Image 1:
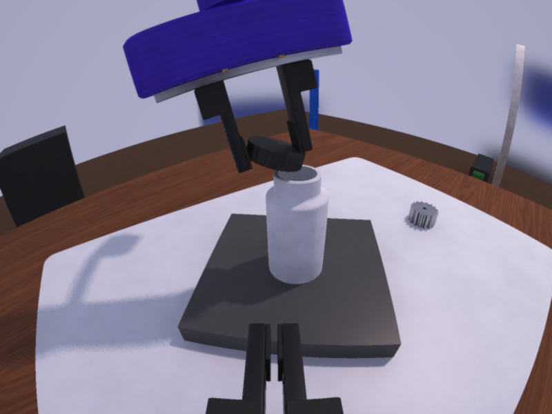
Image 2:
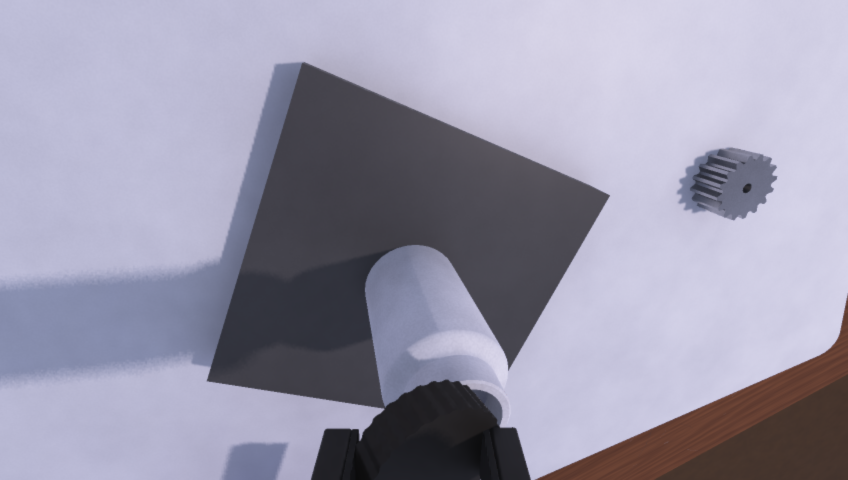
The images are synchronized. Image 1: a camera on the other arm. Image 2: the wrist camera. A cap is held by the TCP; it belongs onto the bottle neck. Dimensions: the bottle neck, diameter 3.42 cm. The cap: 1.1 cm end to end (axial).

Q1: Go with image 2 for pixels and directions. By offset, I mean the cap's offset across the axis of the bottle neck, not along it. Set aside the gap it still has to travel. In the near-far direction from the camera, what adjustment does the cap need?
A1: Move it farther from the camera.

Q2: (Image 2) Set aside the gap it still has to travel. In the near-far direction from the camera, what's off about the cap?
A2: It's too near the camera.

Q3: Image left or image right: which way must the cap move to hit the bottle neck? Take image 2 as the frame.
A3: Image right

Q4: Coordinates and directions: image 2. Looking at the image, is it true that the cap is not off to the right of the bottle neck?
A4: Yes

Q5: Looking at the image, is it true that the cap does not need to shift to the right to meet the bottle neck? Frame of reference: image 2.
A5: No

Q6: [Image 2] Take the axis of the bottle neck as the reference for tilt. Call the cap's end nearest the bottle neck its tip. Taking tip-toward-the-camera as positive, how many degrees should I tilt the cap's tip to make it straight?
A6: -5.1 degrees

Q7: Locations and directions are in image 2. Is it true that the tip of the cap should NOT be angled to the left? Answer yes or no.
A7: yes

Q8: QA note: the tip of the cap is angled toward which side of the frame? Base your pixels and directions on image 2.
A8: Left

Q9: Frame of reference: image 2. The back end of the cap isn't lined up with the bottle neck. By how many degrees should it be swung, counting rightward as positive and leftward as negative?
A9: -15.8°
